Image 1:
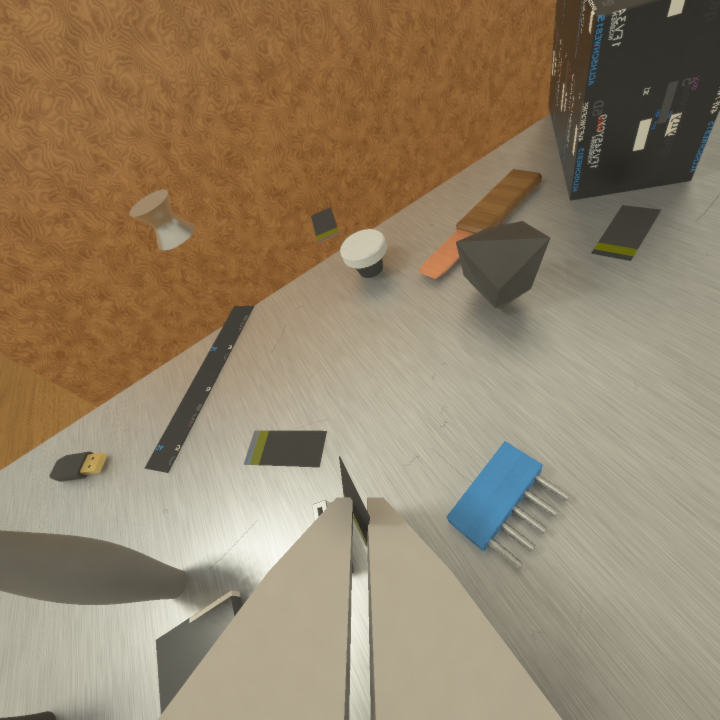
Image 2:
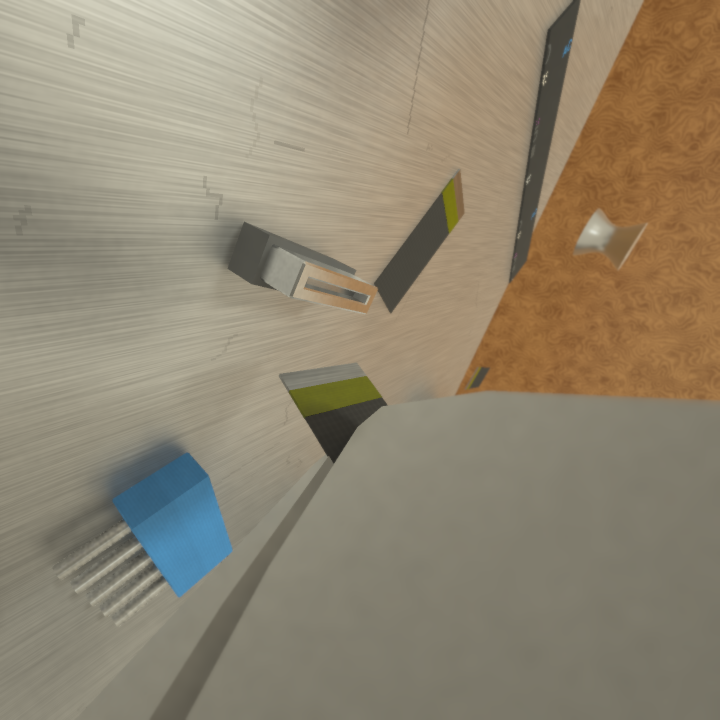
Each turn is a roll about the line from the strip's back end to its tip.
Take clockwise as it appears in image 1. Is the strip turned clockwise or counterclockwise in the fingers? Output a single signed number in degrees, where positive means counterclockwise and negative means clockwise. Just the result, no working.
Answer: 27
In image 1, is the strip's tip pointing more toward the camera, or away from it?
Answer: Away
